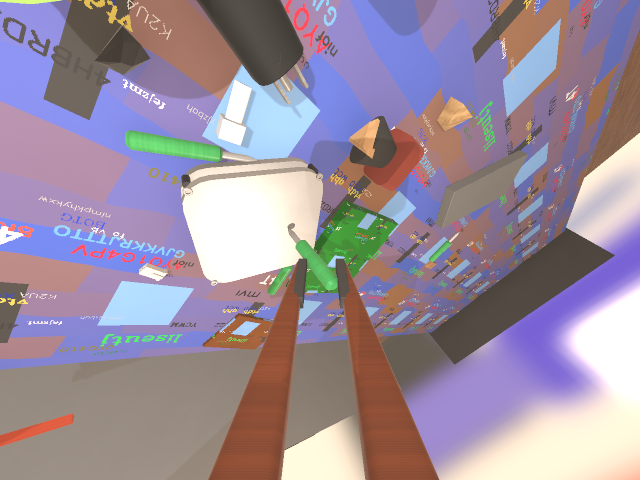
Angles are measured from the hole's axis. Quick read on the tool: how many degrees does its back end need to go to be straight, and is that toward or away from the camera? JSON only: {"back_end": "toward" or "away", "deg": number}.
{"back_end": "away", "deg": 6}

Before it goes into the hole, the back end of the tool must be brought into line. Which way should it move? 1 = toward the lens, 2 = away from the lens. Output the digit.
2

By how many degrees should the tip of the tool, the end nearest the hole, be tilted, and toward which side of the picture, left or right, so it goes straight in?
6° to the right

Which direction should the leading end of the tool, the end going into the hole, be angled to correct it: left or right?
right

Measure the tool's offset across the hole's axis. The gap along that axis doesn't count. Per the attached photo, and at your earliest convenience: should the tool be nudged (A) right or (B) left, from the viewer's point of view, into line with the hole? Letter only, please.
A
